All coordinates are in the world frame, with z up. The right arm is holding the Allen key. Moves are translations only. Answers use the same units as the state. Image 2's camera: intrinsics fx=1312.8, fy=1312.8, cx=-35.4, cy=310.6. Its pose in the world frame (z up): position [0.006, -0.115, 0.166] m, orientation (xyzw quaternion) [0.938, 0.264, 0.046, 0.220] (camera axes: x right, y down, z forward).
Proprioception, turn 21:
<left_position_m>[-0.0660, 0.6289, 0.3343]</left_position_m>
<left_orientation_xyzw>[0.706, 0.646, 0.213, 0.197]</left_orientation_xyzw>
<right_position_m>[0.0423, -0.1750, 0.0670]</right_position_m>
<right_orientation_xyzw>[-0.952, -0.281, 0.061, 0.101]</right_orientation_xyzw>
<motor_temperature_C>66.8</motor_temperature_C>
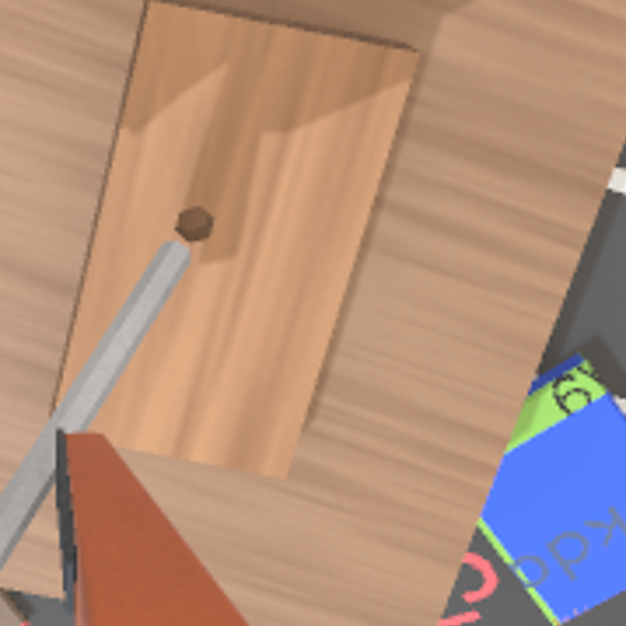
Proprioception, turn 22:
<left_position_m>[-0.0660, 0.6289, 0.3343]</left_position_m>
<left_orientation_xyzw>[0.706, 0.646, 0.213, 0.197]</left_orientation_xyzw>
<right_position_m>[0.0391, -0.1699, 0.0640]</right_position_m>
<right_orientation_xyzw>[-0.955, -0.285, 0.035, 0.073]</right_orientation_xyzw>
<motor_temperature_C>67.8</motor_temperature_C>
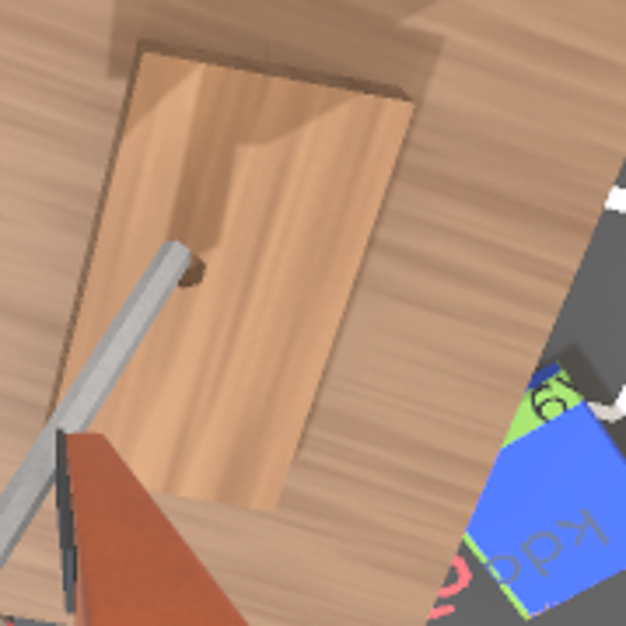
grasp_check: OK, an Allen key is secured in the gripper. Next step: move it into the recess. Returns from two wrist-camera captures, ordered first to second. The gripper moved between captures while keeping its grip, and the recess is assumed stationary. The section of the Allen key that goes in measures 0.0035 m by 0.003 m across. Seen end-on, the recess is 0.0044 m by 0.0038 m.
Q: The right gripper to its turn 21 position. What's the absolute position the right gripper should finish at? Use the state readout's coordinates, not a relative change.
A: [0.0423, -0.1750, 0.0670]
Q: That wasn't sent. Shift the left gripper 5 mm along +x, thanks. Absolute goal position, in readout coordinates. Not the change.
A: [-0.0610, 0.6289, 0.3343]
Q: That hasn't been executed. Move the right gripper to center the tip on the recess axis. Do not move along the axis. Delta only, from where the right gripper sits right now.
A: [0.0025, -0.0016, 0.0000]
